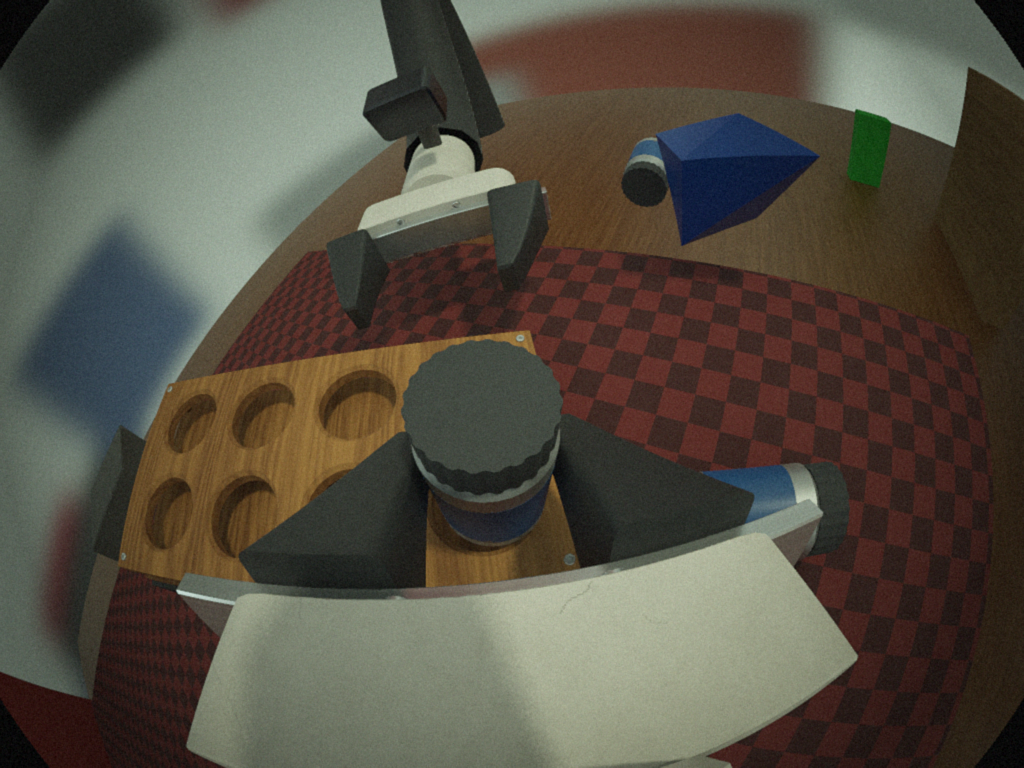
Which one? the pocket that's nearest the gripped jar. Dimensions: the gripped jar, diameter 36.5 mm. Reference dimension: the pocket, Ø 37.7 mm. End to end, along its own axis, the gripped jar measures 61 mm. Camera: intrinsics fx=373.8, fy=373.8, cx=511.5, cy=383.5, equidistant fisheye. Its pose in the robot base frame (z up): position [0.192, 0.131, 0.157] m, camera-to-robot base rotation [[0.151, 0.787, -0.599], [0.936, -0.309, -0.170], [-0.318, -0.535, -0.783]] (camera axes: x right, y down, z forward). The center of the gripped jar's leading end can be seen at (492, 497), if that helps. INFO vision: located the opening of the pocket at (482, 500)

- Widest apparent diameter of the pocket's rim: 104 px
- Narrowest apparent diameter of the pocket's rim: 97 px
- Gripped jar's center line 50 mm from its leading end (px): (484, 425)
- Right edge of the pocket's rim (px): (533, 491)
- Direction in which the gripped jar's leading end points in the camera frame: [0.00, 0.61, 0.80]
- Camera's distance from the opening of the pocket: 13.5 cm
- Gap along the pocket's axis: 2 mm
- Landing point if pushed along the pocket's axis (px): (493, 499)
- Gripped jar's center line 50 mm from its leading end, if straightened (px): (484, 425)

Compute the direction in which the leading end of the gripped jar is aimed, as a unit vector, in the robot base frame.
[0.00, -0.32, -0.95]

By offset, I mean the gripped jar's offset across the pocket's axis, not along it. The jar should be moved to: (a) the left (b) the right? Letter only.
a

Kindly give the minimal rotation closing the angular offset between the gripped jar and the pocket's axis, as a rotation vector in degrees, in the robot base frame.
[0, 0, 0]

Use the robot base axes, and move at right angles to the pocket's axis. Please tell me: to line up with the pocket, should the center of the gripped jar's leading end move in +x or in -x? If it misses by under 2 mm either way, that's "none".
none
